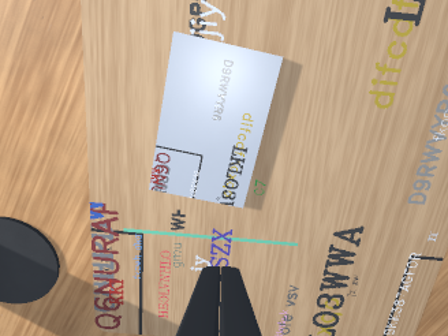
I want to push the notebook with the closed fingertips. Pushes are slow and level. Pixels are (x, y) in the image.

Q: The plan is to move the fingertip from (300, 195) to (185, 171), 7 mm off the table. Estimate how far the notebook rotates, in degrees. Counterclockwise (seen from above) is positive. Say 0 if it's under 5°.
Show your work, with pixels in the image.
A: In the image, it goes mostly left.
The center of mass is at (211, 126).
The push's line passes below the center of mass.
Pushing left, below the center of mass, turns it clockwise.
Answer: -36
